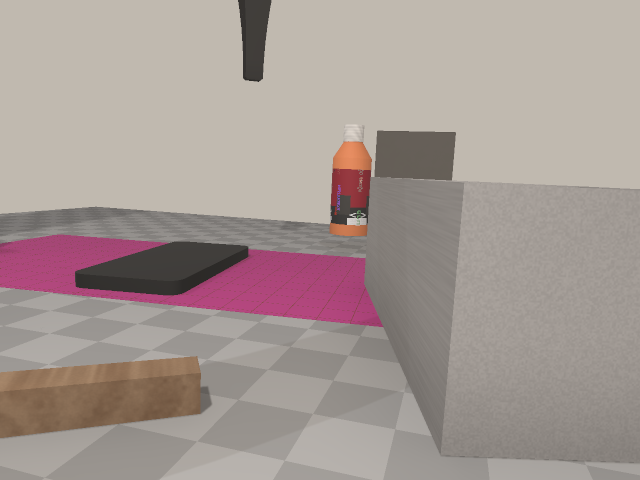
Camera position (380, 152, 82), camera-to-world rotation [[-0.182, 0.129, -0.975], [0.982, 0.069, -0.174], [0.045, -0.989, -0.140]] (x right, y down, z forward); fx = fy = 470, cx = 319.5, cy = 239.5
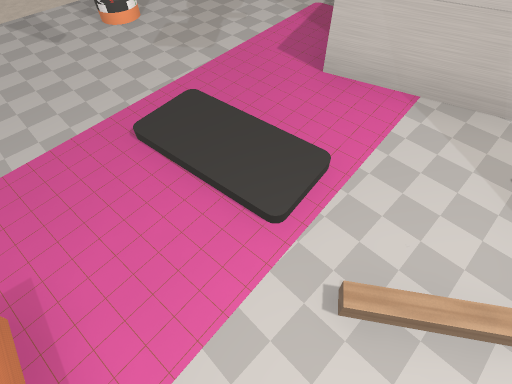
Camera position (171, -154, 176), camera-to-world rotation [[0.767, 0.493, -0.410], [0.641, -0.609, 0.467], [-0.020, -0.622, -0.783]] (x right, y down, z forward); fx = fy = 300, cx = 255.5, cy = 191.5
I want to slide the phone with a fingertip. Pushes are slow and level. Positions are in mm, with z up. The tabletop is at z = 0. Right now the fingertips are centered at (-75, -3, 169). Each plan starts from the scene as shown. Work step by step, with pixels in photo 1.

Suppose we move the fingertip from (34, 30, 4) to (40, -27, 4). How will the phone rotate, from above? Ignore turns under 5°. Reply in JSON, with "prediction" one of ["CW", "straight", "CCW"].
Center of mass: (177, 262)
Path: (243, 269) to (171, 265)
Looking along the push, its line passes 11 mm left of the center of mass.
Pushing on the left turns it clockwise.
Answer: {"prediction": "CW"}

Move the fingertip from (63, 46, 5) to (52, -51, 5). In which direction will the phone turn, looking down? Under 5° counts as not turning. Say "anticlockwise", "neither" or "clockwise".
Center of mass: (177, 262)
Path: (250, 279) to (136, 265)
Looking along the push, its line passes 25 mm left of the center of mass.
Pushing on the left turns it clockwise.
Answer: clockwise

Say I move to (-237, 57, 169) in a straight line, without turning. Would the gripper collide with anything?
Path of the gripper's tip: (252, 80) to (337, 106)
Height above the table: 169 mm to 169 mm
Nothing is in the way.
Answer: No.

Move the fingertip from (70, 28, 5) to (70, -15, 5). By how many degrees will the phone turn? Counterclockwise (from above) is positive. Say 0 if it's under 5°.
Center of mass: (177, 262)
Path: (223, 277) to (167, 273)
Looking along the push, its line passes 41 mm left of the center of mass.
Pushing on the left turns it clockwise.
Answer: -19

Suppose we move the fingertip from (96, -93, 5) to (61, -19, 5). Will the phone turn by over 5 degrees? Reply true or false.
Center of mass: (177, 262)
Path: (46, 272) to (168, 271)
Looking along the push, its line passes 32 mm right of the center of mass.
Pushing on the right turns it counterclockwise.
Answer: true

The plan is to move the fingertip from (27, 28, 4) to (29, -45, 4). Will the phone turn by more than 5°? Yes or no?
Center of mass: (177, 262)
Path: (243, 268) to (158, 261)
Looking along the push, its line passes 1 mm right of the center of mass.
That leaves almost no lever to turn it.
Answer: No

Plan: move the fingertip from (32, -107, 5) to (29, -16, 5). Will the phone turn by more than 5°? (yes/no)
Center of mass: (177, 262)
Path: (88, 255) to (190, 262)
The line of the push goes through the center of mass.
That leaves almost no lever to turn it.
Answer: no
